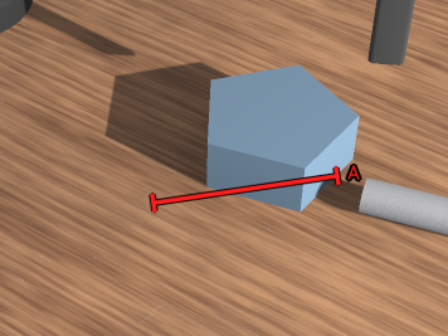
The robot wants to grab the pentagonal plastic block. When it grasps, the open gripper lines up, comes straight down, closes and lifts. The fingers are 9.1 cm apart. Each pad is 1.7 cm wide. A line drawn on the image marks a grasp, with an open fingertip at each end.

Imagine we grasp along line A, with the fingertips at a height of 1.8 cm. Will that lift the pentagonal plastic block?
No
